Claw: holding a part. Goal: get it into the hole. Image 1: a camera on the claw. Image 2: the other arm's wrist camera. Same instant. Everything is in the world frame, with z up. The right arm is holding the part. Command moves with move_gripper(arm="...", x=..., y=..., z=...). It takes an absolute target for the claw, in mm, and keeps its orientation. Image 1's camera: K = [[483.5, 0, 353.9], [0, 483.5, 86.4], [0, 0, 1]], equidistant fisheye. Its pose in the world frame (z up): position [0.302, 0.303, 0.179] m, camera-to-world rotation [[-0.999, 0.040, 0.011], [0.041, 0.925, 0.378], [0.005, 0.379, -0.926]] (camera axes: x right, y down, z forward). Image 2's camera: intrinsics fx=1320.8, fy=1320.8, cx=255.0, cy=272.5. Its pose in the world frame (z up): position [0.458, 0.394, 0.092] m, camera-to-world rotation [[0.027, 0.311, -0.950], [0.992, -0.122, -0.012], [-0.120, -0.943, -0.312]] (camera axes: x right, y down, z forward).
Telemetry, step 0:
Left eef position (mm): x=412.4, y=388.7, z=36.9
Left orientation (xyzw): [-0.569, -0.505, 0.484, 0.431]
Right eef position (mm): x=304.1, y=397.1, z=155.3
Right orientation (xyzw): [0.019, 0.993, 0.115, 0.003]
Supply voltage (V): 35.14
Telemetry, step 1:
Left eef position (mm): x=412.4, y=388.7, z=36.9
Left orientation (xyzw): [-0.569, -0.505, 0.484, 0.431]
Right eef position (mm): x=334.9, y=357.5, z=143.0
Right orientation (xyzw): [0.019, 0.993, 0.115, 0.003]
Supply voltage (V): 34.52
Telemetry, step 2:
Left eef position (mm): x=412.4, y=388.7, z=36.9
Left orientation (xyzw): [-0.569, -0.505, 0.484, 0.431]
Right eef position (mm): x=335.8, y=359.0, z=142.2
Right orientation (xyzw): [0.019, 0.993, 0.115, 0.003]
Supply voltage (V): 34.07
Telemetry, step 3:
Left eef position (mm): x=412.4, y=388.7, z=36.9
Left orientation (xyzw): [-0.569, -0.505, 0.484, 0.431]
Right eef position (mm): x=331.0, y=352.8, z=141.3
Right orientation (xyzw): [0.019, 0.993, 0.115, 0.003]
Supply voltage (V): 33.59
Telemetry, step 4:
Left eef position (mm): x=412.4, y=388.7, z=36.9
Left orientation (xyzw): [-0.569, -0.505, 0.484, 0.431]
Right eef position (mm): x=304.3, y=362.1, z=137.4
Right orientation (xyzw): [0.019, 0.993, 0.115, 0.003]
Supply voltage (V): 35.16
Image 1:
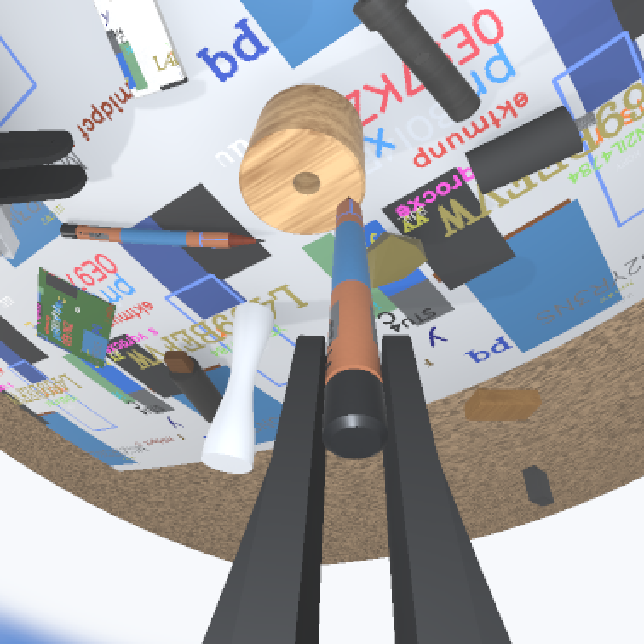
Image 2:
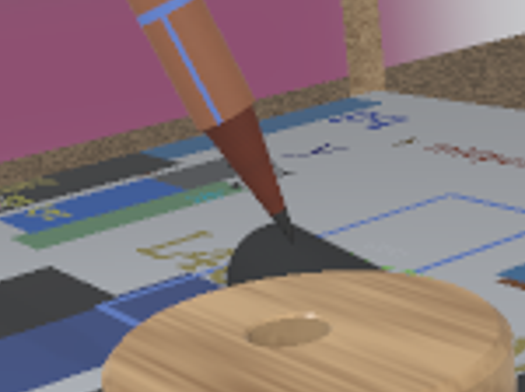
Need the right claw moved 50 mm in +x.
move_gripper(arm="right", x=354.3, y=362.1, z=137.4)
